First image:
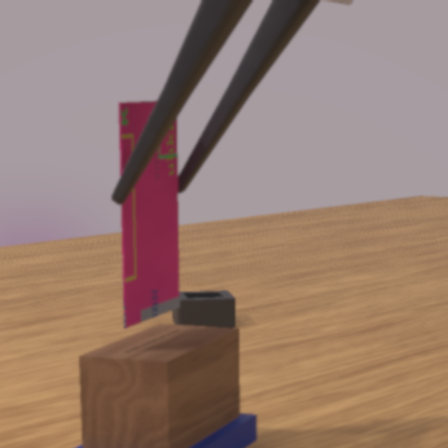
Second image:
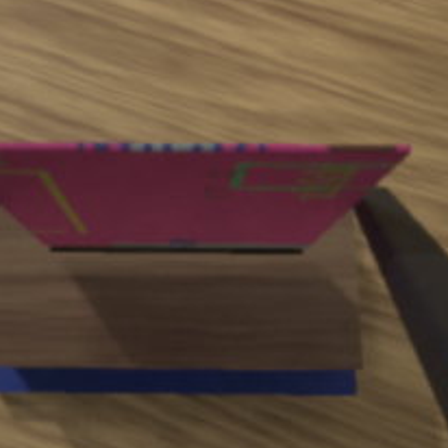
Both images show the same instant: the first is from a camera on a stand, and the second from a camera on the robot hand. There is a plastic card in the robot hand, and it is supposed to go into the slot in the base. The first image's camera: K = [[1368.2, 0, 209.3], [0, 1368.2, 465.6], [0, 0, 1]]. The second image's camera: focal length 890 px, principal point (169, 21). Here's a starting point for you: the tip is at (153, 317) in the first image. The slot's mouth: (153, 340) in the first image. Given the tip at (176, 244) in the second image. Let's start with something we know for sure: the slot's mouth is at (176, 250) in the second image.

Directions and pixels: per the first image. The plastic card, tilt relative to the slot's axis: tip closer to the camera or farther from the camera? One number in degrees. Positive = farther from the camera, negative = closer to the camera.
0
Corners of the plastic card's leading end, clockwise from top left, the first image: (125, 328), (176, 308), (178, 308), (127, 328)
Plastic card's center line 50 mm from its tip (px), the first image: (150, 193)
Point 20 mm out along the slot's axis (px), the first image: (152, 292)
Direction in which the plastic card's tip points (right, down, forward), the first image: [0.01, 0.96, 0.27]
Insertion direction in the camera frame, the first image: [0.01, 0.96, 0.27]
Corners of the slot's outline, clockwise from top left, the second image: (54, 246), (298, 248), (298, 254), (54, 252)
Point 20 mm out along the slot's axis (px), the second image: (176, 237)
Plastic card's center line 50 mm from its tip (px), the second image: (175, 201)
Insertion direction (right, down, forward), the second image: [0.00, 0.37, 0.93]
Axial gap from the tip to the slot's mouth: 10 mm
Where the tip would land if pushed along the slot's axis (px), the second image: (176, 250)
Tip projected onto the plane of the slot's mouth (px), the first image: (153, 340)
